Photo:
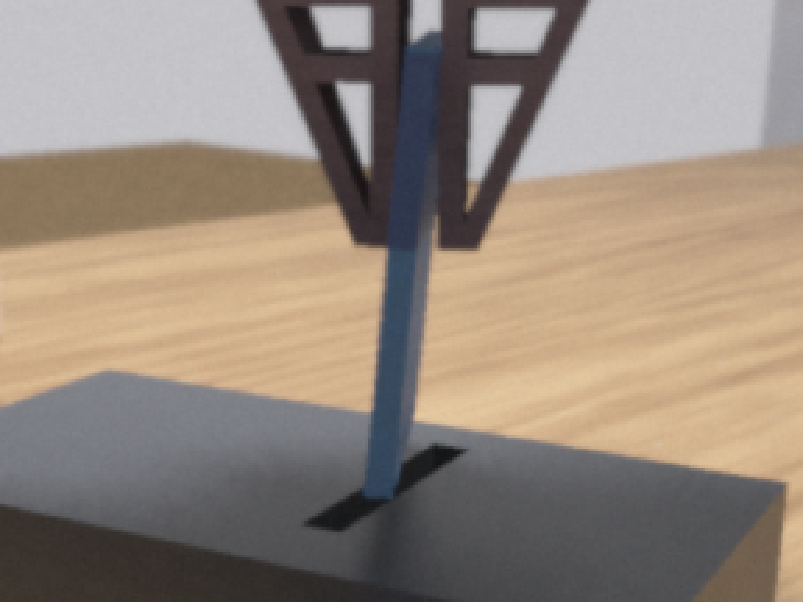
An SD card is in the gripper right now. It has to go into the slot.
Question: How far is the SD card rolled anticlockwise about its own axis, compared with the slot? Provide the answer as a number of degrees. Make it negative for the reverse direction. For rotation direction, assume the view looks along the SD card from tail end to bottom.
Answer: 19
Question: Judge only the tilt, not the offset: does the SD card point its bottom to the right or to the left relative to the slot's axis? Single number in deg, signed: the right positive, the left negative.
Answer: -3
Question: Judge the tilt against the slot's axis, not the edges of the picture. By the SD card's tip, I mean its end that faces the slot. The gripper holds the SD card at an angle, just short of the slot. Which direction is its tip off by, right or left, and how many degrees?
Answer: Left, 3 degrees
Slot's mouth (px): (391, 484)
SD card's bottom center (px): (391, 451)
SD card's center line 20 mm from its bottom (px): (416, 199)
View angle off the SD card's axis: 73°
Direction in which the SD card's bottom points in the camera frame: [-0.08, 0.96, 0.26]
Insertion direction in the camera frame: [-0.03, 0.97, 0.25]
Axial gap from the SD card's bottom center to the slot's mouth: 2.6 mm
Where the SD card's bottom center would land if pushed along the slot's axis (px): (390, 483)
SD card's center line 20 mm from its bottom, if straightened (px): (404, 198)
